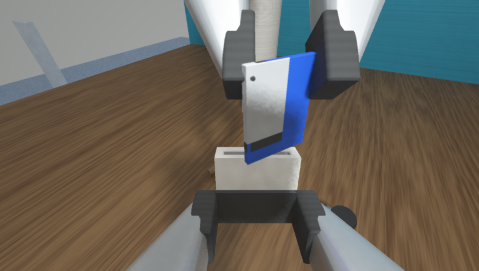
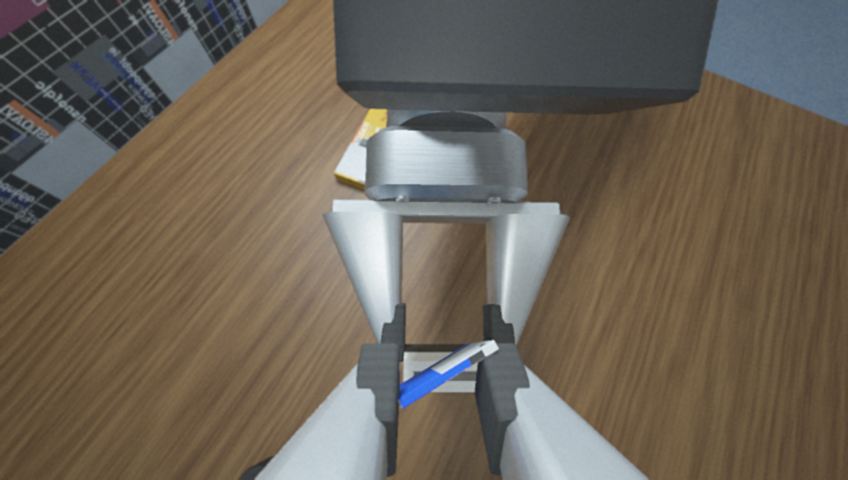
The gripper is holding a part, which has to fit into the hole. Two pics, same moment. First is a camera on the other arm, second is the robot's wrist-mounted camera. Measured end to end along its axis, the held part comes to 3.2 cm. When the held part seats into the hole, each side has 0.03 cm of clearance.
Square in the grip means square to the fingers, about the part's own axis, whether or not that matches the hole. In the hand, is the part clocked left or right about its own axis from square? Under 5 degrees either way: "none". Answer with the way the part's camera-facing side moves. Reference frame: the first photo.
right
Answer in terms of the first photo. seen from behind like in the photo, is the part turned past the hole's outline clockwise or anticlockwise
anticlockwise
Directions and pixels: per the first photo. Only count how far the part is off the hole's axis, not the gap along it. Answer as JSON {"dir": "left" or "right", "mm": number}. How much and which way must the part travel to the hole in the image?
{"dir": "left", "mm": 7}
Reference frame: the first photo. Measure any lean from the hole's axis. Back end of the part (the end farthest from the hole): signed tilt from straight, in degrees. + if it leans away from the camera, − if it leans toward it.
-11°
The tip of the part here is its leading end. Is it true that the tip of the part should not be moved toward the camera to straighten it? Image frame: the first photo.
No
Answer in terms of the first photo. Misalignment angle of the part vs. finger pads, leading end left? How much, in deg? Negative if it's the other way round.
-2
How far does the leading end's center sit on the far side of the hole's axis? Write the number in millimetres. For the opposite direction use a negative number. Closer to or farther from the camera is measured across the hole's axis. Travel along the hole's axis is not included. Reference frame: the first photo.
-2
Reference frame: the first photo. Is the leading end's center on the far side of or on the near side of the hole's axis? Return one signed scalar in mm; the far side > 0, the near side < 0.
-2
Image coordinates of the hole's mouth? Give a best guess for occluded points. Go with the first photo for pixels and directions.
(256, 152)
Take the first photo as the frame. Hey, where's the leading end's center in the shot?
(274, 151)
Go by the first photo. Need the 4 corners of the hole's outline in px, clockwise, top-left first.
(224, 150), (288, 150), (290, 154), (223, 154)
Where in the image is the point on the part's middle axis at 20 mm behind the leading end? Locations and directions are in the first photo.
(279, 99)
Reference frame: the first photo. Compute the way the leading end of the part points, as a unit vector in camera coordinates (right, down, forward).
[0.04, 0.83, 0.55]
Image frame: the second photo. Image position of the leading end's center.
(434, 367)
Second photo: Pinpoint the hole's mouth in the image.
(454, 376)
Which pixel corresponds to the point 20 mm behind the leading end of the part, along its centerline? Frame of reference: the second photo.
(442, 370)
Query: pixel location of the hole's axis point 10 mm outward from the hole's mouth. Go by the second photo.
(458, 386)
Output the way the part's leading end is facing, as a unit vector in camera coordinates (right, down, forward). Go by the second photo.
[-0.07, 0.31, 0.95]
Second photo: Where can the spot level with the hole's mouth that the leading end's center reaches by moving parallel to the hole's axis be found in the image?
(434, 366)
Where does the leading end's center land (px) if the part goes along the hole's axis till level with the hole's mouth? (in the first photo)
(274, 156)
